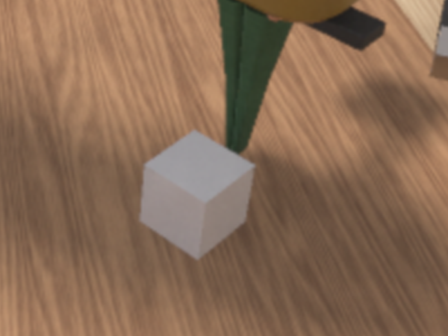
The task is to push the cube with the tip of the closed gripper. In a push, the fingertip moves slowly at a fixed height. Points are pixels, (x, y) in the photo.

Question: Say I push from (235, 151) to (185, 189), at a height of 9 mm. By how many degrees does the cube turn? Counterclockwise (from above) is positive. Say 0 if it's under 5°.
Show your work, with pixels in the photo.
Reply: In the photo, it goes mostly left.
The center of mass is at (196, 193). Projected to the push's height, it's at (194, 204).
The push's line passes above the center of mass.
Pushing left, above the center of mass, turns it counterclockwise.
Answer: 22
